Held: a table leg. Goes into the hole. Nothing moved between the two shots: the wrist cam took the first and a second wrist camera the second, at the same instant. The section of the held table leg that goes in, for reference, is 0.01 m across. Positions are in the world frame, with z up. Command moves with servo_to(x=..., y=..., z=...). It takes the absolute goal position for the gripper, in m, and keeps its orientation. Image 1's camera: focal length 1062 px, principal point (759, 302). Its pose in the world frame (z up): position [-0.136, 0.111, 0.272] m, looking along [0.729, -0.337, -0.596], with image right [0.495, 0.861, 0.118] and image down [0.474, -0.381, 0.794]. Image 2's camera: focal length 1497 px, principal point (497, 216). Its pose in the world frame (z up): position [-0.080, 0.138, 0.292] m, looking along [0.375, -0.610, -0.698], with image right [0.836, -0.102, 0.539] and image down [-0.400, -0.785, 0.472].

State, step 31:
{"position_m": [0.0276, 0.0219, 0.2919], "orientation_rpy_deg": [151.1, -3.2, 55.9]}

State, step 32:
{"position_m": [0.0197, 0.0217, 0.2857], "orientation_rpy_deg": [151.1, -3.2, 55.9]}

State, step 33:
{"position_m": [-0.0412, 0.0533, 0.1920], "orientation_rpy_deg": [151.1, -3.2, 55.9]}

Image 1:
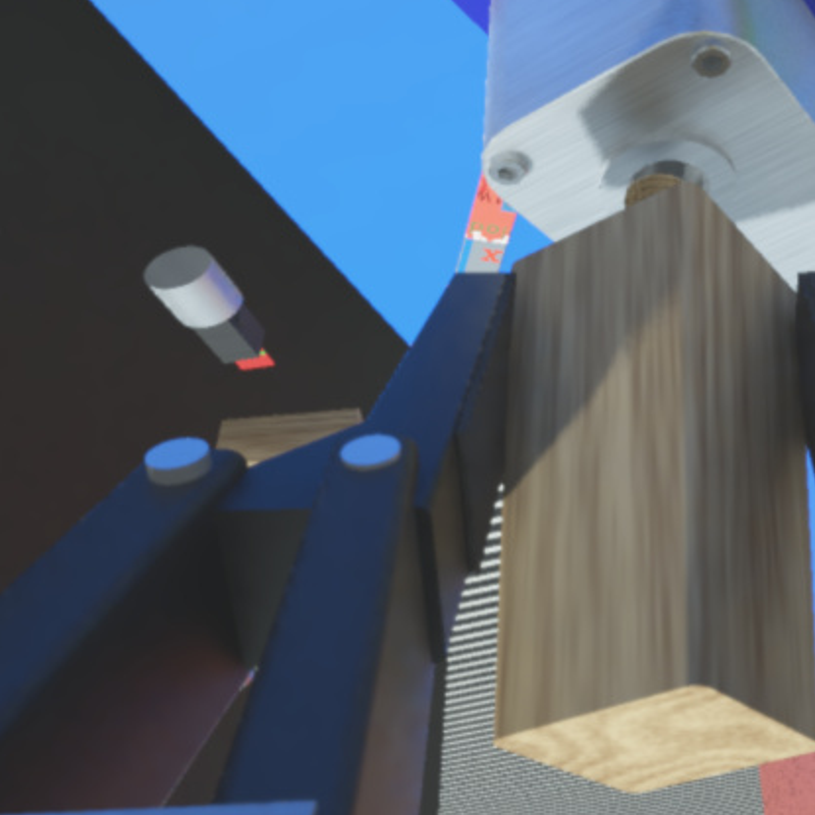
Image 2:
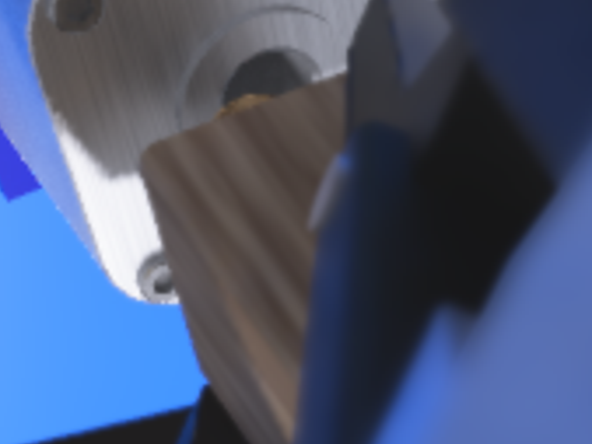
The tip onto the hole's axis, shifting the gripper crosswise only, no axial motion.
servo_to(x=-0.0357, y=0.0517, z=0.1920)
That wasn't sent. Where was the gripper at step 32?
[0.0197, 0.0217, 0.2857]
